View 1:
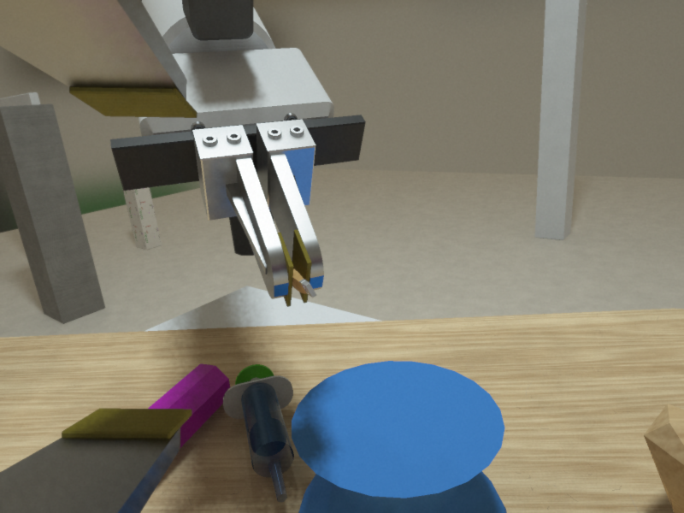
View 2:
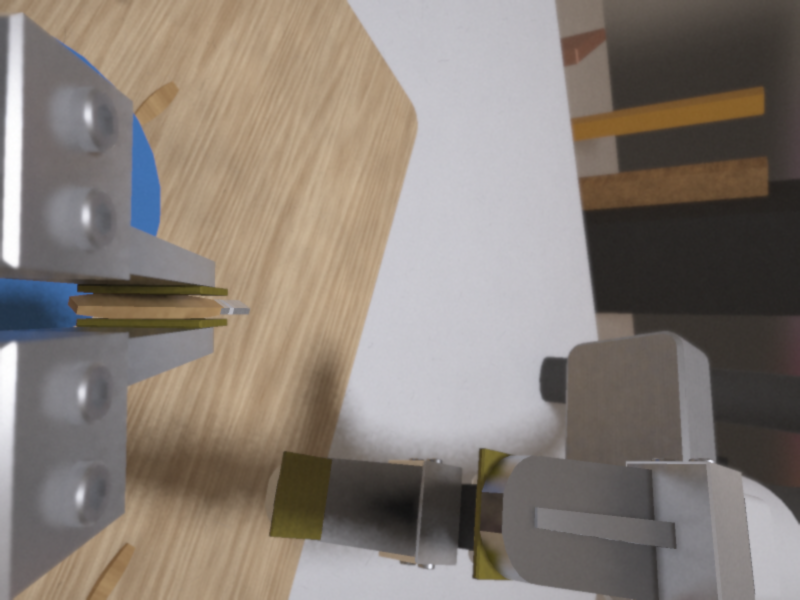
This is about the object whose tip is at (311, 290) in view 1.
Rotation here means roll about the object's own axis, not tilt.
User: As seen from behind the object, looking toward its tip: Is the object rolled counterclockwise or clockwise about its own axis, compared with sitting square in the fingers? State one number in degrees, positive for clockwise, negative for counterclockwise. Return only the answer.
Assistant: 22.3
